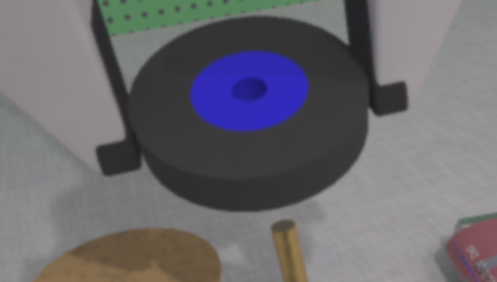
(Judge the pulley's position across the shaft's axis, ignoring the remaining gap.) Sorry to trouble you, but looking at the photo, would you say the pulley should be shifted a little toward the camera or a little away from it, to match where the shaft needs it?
toward

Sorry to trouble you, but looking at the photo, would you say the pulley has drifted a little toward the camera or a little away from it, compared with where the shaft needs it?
away

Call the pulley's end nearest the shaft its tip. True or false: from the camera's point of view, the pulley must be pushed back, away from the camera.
False

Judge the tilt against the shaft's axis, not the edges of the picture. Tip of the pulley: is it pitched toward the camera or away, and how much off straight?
Away, 21.9°

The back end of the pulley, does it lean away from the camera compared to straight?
No

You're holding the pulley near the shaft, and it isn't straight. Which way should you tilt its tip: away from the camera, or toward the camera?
toward

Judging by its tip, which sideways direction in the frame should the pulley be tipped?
Right
